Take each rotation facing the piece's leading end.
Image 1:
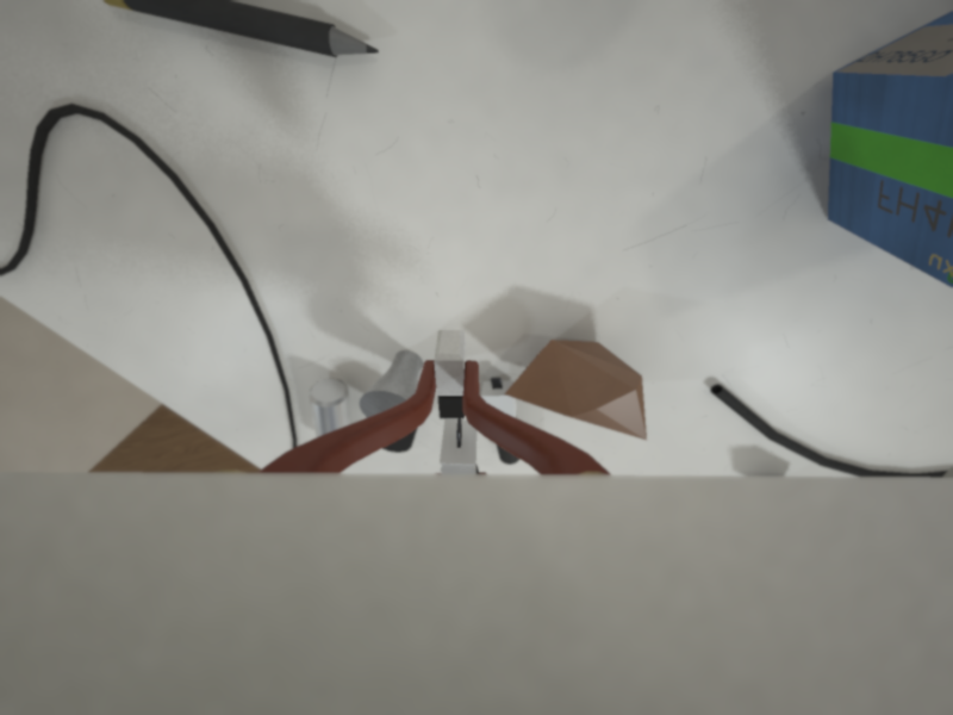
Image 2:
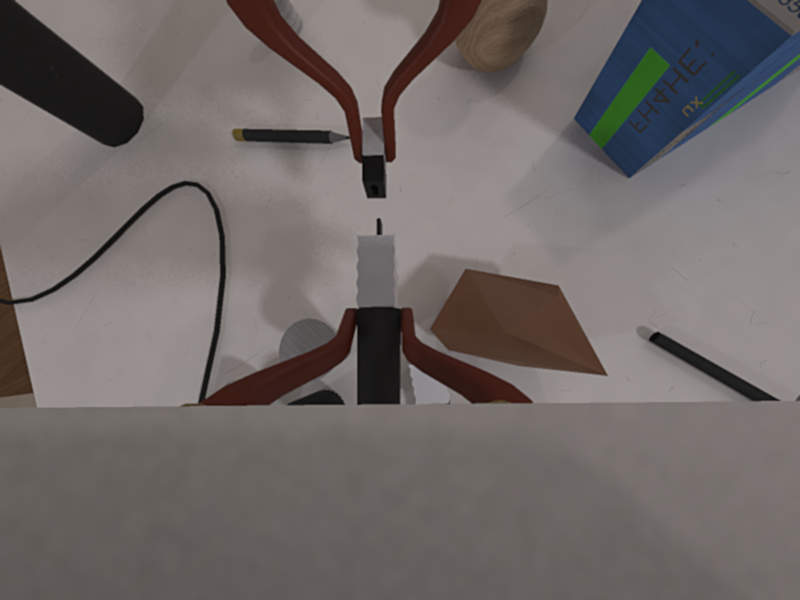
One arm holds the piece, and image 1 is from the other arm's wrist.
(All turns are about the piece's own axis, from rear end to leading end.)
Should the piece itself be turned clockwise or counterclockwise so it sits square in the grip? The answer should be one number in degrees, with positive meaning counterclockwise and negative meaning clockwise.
4.1
